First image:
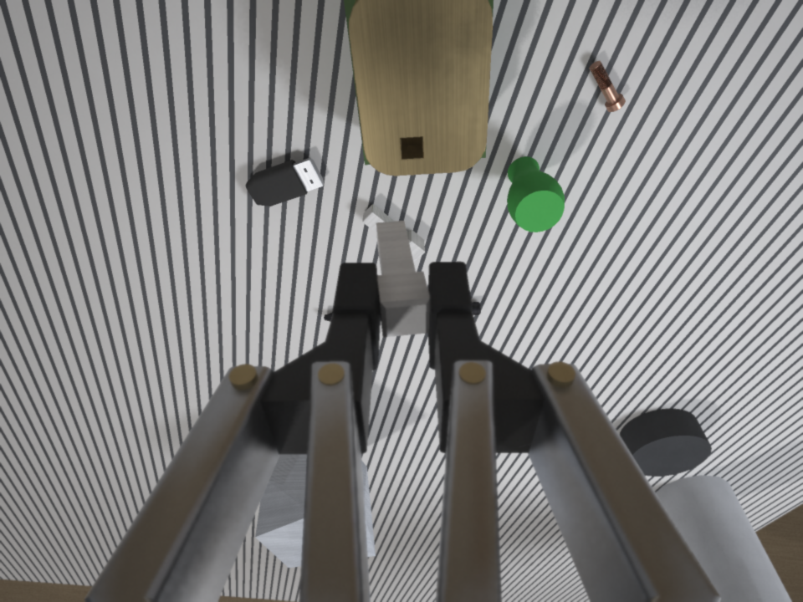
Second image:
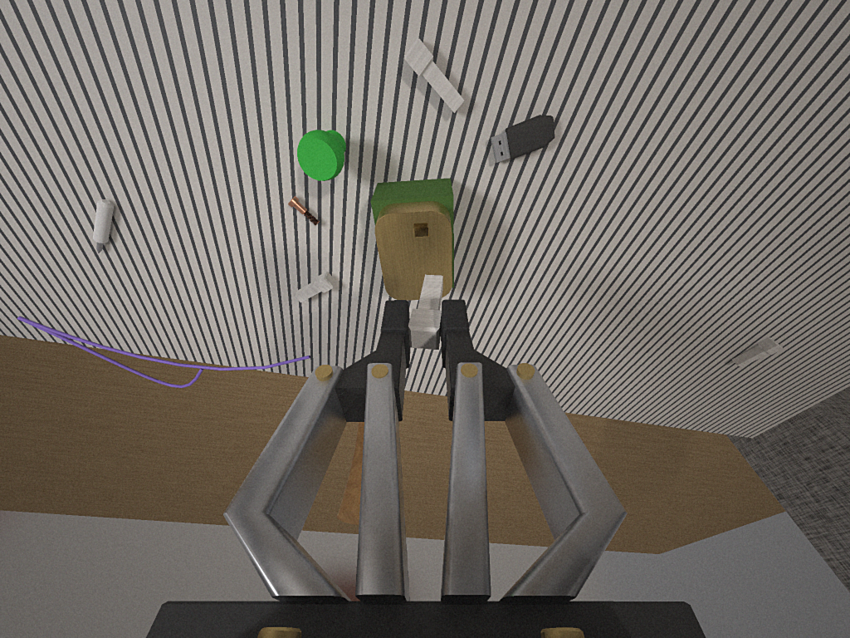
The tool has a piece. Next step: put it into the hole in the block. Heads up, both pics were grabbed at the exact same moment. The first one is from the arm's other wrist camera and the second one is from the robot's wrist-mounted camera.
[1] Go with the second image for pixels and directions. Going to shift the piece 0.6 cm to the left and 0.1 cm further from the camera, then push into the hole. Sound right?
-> No. Tilt the piece's rear end 7° to the right, pivoting on its leading end. Turn it 3° anticlockwise, as seen from its rear end. Then make that move, and guide it straight in.
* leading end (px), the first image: [390, 233]
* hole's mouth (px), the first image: [411, 148]
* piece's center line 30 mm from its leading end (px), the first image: [403, 303]
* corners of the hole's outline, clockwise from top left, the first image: [399, 138], [422, 137], [423, 158], [401, 159]
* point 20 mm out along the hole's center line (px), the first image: [412, 174]
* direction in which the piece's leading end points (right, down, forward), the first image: [-0.12, -0.65, 0.75]
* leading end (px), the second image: [434, 282]
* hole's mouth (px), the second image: [421, 230]
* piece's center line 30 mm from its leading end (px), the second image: [425, 328]
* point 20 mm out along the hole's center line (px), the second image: [420, 246]
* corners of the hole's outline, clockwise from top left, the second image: [413, 223], [427, 223], [428, 236], [414, 237]
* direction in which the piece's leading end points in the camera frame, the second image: [0.12, -0.67, 0.73]
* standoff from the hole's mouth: 5.4 cm
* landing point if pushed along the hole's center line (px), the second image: [432, 229]
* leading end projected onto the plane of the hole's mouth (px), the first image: [394, 149]
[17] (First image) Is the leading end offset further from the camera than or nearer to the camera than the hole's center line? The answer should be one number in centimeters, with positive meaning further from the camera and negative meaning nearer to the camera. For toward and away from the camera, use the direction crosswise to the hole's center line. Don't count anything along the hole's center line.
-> 0.1
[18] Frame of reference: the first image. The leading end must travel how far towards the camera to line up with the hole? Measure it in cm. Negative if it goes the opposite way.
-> 0.1
